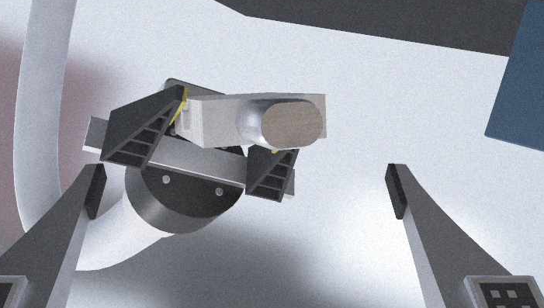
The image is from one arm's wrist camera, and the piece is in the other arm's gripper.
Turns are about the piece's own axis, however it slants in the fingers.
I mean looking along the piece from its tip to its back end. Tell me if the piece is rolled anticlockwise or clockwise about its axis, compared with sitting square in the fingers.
Anticlockwise
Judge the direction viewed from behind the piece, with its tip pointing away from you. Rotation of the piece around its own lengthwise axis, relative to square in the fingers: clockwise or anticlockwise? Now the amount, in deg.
Clockwise, 19 degrees
